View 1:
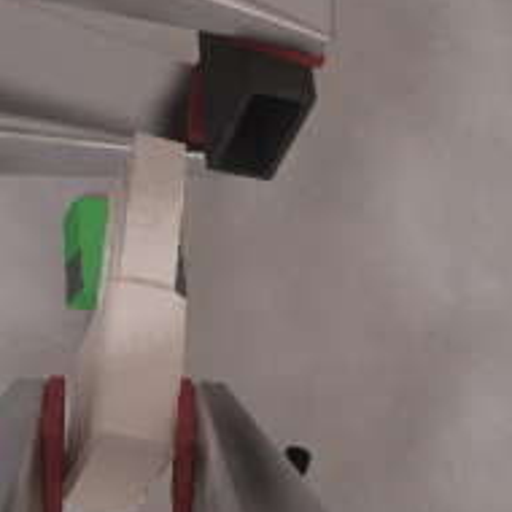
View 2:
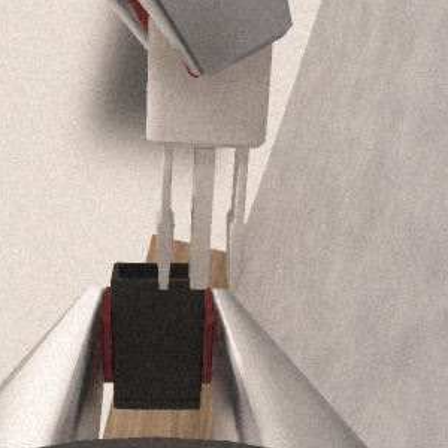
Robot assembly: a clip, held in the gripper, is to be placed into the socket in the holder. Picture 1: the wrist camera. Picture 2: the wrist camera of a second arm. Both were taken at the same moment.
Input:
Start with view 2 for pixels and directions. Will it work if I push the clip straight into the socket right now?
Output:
No. Tilt the clip's back end 5 degrees to the far side, pivoting on its leading end. Move the clip 7.9 mm left and 14.9 mm to the far side. Then push it straight in.

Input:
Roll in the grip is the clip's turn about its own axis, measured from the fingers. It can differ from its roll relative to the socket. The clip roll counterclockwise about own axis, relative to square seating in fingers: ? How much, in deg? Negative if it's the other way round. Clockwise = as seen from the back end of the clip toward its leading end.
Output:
-15

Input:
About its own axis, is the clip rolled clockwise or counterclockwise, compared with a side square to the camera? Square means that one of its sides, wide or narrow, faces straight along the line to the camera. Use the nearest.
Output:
counterclockwise

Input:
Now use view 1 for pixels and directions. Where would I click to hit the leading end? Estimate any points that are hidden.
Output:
[147, 170]

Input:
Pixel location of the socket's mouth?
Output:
[260, 135]

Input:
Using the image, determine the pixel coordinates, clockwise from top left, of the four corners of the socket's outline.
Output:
[253, 92], [305, 103], [265, 175], [216, 166]

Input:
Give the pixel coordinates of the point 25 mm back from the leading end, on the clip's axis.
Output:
[132, 309]

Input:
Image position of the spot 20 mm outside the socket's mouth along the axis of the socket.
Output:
[270, 242]

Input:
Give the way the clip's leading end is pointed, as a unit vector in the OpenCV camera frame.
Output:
[0.09, -0.80, 0.59]

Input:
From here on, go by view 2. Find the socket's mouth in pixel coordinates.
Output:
[158, 271]

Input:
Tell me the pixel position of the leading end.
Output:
[197, 281]

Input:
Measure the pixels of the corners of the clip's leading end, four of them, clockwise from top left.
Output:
[159, 271], [234, 272], [238, 291], [159, 289]

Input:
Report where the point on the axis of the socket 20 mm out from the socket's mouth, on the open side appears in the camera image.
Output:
[158, 178]

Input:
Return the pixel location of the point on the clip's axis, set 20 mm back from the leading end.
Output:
[203, 179]

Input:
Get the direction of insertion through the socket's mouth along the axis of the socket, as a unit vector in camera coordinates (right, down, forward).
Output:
[-0.01, 0.94, 0.34]

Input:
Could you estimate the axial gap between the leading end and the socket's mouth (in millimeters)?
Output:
4.1

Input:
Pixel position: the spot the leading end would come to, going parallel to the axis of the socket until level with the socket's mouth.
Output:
[197, 301]

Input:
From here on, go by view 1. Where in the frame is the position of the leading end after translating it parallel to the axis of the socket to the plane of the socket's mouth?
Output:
[147, 149]
